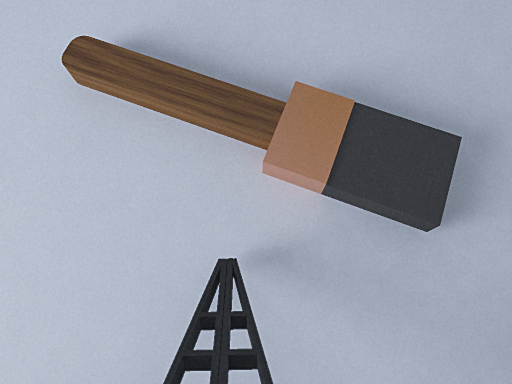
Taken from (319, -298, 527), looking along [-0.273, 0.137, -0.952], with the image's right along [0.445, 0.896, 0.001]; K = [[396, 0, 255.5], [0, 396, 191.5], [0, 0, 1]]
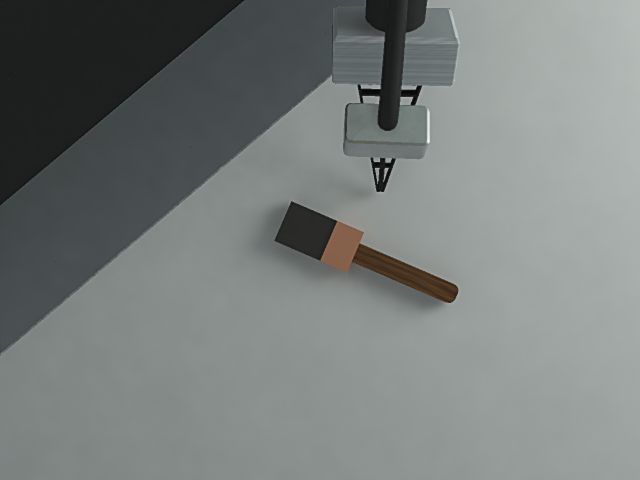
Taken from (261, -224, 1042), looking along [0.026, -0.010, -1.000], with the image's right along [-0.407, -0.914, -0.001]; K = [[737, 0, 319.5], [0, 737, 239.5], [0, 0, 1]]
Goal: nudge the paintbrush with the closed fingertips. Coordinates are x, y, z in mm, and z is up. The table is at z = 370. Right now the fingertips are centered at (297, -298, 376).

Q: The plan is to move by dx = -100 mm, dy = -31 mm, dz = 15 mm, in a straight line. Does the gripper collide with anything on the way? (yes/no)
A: no
